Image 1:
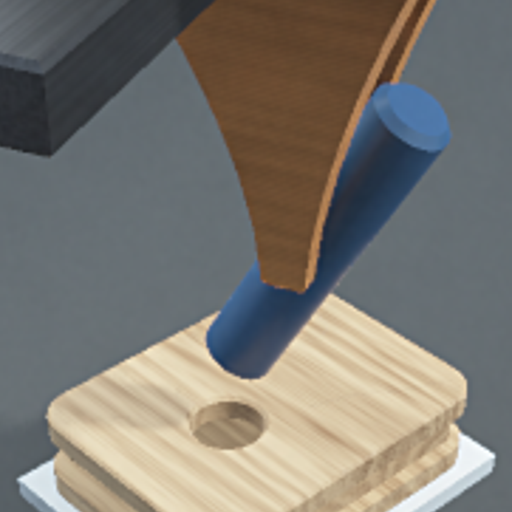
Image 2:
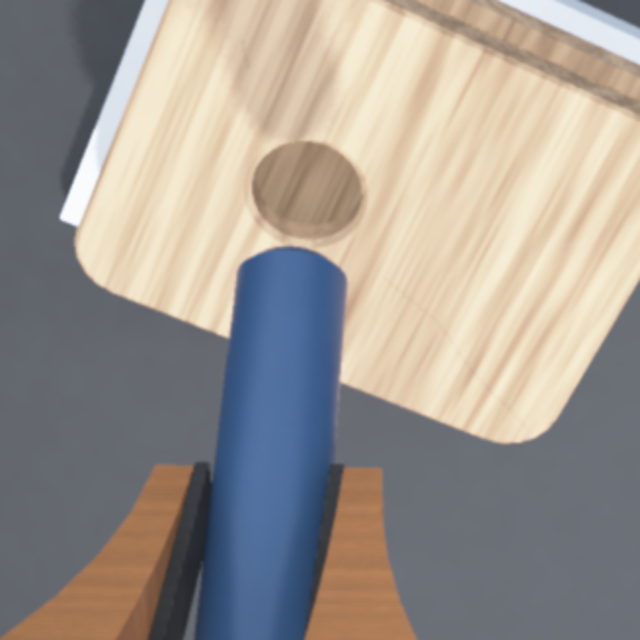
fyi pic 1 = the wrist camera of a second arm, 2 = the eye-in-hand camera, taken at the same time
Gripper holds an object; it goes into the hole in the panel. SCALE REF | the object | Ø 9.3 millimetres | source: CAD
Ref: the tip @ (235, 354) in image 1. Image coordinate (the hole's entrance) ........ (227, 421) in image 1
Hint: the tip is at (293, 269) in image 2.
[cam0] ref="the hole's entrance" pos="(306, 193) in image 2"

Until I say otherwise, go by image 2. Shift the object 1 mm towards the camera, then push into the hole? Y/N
No. Tilt the object's back end 6° left and 28° towards the camera, pivoting on its tip. Then make that move, and push it straight in.

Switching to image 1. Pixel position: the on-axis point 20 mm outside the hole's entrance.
(225, 294)

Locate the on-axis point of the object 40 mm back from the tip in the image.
(402, 129)

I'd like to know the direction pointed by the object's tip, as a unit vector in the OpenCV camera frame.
[-0.45, 0.51, 0.73]

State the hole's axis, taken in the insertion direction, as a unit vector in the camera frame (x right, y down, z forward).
[-0.01, 0.73, 0.68]

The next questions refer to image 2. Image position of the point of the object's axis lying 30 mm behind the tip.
(260, 611)

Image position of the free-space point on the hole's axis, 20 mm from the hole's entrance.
(280, 309)

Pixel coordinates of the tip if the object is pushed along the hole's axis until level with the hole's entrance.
(307, 206)

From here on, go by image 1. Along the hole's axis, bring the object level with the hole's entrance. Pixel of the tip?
(236, 423)
